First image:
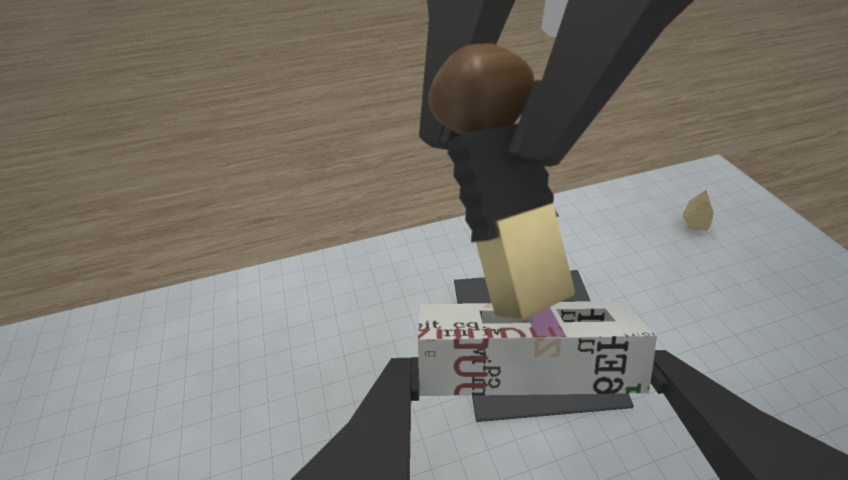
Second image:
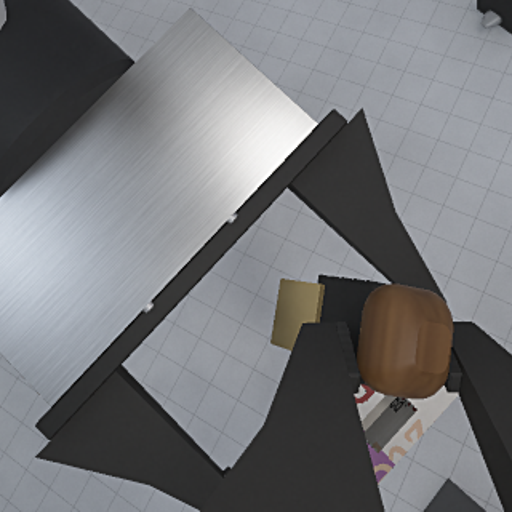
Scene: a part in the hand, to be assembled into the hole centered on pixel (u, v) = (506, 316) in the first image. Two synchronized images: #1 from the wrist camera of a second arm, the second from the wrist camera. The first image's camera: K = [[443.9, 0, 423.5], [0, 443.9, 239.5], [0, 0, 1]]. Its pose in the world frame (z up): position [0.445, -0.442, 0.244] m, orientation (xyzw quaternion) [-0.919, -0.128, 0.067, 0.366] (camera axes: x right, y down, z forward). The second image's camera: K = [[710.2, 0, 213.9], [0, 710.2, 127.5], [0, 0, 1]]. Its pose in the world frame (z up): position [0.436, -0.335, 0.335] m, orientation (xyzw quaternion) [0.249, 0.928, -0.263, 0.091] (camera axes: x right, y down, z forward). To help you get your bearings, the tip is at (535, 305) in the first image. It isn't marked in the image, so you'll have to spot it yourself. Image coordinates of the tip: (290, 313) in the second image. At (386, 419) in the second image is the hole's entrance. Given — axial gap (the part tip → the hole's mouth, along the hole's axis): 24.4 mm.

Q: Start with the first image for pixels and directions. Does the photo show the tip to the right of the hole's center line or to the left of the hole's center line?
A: right
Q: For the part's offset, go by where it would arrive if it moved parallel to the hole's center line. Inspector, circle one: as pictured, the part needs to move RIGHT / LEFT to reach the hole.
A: Left
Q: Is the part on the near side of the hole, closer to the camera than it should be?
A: Yes
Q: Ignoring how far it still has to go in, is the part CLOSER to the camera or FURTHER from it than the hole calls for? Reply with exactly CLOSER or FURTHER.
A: CLOSER
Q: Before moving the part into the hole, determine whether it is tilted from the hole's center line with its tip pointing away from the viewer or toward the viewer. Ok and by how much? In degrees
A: 9° toward
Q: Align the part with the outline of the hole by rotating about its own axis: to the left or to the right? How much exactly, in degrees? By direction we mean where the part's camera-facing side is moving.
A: 34° left
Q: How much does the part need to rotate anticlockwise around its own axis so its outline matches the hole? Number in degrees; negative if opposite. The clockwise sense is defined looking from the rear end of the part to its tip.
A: -34
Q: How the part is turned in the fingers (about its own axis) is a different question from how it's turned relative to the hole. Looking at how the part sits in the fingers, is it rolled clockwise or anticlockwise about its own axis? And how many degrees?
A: 11° clockwise
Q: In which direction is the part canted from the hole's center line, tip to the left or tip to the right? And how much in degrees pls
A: 16° right
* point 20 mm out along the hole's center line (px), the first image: (507, 256)
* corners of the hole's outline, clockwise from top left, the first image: (479, 310), (528, 309), (534, 322), (482, 323)
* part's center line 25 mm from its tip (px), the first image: (505, 187)
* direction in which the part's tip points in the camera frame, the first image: [0.26, 0.96, 0.08]
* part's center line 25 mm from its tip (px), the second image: (346, 326)
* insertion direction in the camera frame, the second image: [-0.05, 0.12, 0.99]
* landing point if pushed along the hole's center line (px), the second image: (276, 300)
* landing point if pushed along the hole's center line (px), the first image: (530, 406)
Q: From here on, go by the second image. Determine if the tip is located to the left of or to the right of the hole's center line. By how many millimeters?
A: 29.3 mm left
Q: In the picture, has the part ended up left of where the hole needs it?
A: Yes
